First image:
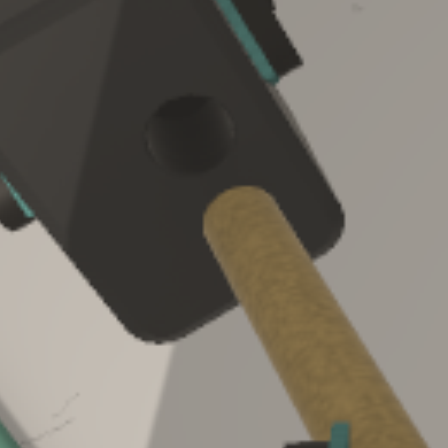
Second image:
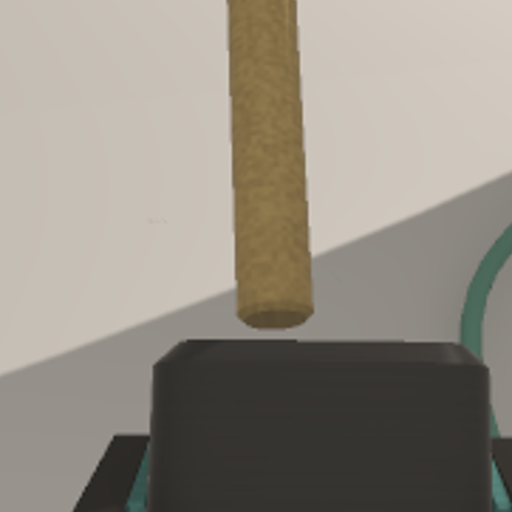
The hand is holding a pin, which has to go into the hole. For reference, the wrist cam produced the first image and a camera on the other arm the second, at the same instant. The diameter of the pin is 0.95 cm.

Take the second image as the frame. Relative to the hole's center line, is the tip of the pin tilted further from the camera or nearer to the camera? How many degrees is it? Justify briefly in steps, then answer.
Tip at (275, 320)
30 mm back along its center line: (266, 105)
If it were straight, that would be at (280, 90)
The difference has a component of 12.5 px further from the camera
At about 2.84 px/mm, that's 12.5 / 2.84 = 4.4 mm
Its tail end leans asin(4.4 / 30) = 8° that way, so its tip points nearer to the camera
Final answer: 8 degrees nearer
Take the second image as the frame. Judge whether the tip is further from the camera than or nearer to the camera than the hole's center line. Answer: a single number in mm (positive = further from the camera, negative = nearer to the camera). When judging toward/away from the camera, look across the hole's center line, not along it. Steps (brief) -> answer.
The second image: tip at (275, 320), hole at (273, 367)
The first image: tip at (239, 217), hole at (191, 137)
Let g be the gap along the axis, d the offset away from the second image's camera, and s the offset to the right in the second image
s ≈ 0.2 mm
In the second image it looks 5.8 mm out along the axis: 0.99 g - 0.13 d = 5.8
In the first image it looks 11.0 mm out along the axis: 0.38 g + 0.89 d + 0.26 s = 11.0
Solving: g = 7.1 mm, d = 9.3 mm
Final answer: 9.3
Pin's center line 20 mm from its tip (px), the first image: (289, 304)
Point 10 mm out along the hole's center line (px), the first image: (201, 168)
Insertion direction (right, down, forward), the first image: [-0.33, -0.46, 0.83]
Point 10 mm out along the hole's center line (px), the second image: (275, 281)
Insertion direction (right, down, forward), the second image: [0.00, 0.98, -0.20]
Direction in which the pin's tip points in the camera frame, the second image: [0.08, 0.94, -0.33]
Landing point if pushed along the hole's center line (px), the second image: (274, 377)
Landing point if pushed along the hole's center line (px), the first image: (230, 193)
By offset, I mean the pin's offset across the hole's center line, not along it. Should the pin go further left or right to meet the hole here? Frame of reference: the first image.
left
